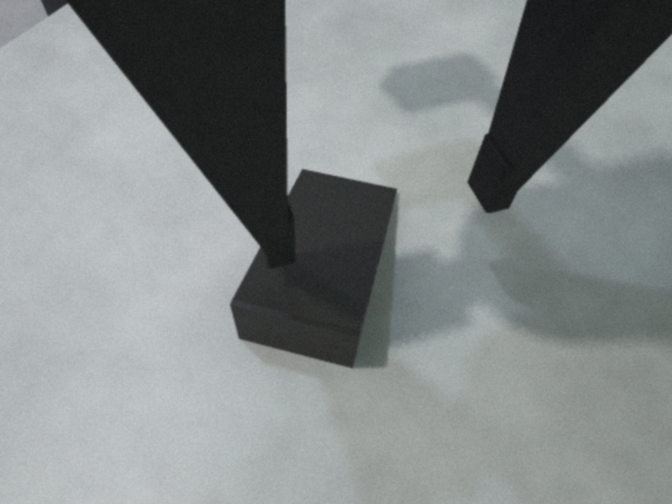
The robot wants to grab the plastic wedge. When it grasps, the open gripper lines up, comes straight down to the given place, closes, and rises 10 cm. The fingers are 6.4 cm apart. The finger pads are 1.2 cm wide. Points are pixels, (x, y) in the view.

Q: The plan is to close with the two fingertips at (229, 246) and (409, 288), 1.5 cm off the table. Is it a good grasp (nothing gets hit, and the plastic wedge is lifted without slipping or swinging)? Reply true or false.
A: true
